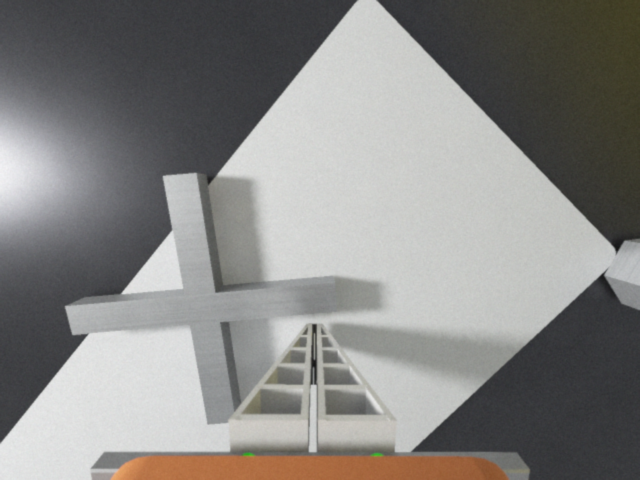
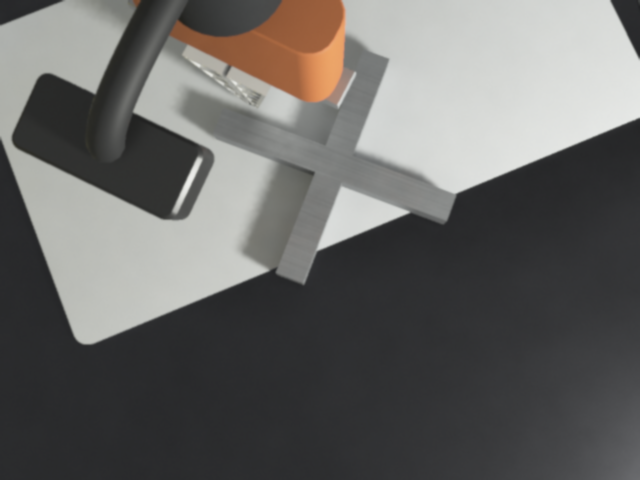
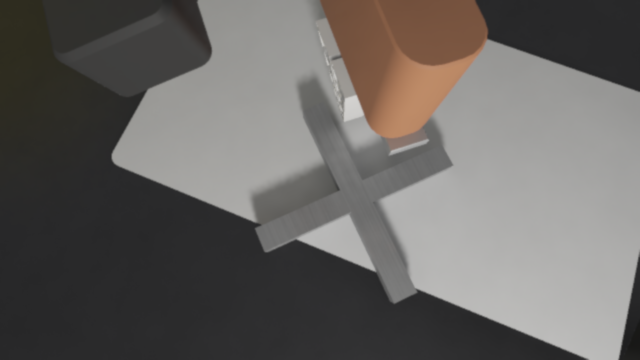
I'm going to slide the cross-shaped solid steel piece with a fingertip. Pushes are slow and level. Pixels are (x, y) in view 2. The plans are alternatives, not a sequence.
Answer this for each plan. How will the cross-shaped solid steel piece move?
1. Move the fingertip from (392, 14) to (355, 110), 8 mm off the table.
It slides along with almost no turn.
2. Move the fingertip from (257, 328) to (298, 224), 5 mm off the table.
It slides along with almost no turn.
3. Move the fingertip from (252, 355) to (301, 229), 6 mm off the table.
It slides along with almost no turn.
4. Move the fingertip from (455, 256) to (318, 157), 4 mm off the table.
It slides along with almost no turn.
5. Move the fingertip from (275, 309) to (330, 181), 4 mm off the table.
It slides along with almost no turn.
